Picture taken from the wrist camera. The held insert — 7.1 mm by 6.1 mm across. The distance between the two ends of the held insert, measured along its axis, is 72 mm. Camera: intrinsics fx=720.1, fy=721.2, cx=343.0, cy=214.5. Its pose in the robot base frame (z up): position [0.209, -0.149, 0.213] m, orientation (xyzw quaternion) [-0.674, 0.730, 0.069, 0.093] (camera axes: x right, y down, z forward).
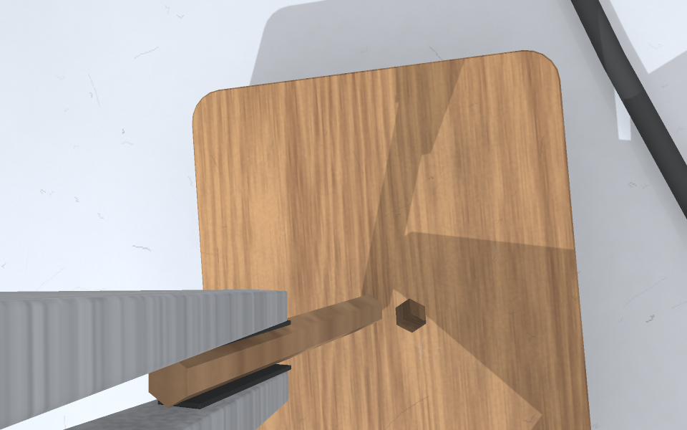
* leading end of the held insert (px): [369, 310]
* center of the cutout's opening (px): [410, 315]
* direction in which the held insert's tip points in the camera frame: [0.39, -0.01, 0.92]
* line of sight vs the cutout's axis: 10°

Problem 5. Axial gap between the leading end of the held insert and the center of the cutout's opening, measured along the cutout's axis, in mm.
Hard to tell from nearly end-on: probably 0 to 9 mm. A look from the side would settle it.
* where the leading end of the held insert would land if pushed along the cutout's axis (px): [371, 308]

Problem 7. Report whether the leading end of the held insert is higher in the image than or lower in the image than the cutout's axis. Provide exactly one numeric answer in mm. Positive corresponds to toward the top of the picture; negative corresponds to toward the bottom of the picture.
+1.3

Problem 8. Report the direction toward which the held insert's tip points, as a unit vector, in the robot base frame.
[0.01, -0.18, -0.98]

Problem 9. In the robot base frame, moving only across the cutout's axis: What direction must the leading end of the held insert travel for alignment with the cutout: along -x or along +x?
-x

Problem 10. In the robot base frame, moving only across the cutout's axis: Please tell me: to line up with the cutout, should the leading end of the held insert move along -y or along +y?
-y

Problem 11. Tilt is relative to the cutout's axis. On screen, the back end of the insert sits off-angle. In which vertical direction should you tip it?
Up

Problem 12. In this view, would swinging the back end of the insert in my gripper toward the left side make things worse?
Yes

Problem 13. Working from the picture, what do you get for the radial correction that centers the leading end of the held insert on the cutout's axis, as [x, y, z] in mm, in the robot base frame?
[-1.9, -8.8, 0.0]
